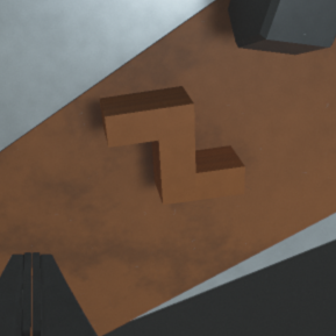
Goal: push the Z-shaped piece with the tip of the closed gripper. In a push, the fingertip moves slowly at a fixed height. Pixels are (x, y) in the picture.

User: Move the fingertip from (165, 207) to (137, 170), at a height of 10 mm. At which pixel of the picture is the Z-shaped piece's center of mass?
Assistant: (172, 146)

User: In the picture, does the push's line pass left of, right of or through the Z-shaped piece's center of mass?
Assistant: Left of it

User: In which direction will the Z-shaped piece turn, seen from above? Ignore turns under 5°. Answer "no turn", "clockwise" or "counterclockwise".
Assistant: clockwise
